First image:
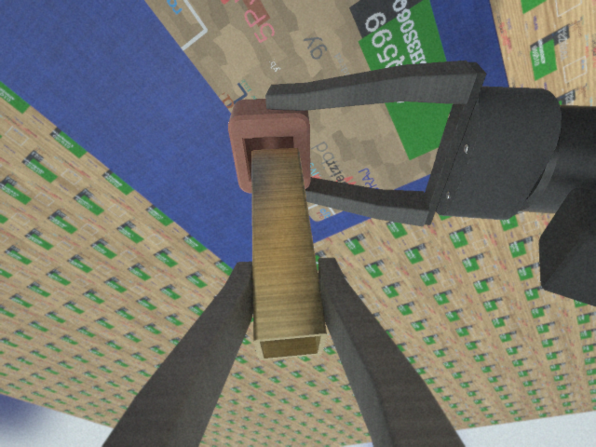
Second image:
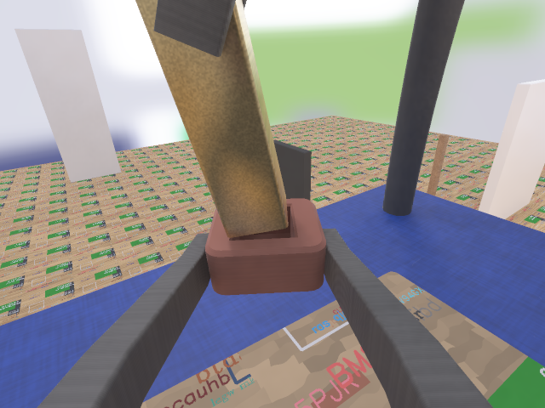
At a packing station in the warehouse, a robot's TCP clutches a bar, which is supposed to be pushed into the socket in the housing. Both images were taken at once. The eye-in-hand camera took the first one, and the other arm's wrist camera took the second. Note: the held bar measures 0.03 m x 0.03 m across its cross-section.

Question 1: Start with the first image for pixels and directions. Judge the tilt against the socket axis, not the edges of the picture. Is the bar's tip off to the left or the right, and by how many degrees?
The left, 4°
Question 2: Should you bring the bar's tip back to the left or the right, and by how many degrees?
The right, 4°
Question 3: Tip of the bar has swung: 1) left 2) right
1
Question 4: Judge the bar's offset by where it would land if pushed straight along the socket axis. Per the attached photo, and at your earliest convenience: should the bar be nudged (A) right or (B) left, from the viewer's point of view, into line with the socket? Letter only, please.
B
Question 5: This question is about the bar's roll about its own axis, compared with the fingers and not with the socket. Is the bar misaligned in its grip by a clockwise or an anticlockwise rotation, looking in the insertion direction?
Clockwise
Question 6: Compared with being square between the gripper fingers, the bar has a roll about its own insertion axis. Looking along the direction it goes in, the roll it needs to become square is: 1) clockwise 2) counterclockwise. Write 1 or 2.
2
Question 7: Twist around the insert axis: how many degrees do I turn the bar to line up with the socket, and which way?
2°, counterclockwise
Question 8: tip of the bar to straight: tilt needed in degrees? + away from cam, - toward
+10°
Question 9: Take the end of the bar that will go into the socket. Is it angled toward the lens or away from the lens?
Toward the lens
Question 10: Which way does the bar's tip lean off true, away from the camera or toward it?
Toward
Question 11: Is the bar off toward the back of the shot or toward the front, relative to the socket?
Toward the back
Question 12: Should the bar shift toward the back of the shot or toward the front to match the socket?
Toward the front
